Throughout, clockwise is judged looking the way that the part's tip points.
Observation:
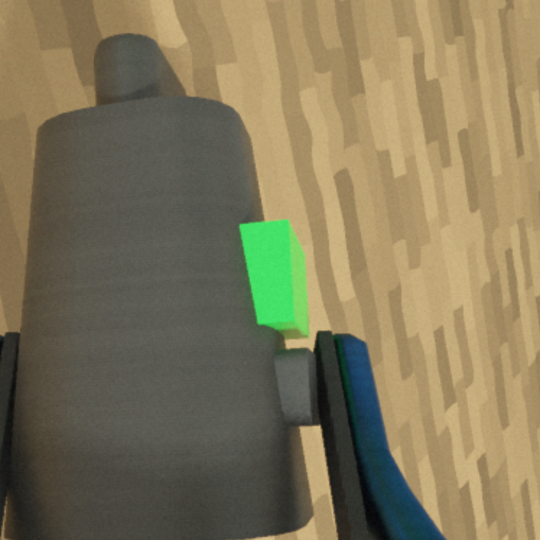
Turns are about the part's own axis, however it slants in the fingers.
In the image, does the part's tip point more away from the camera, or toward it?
Away
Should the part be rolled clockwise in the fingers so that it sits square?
Yes
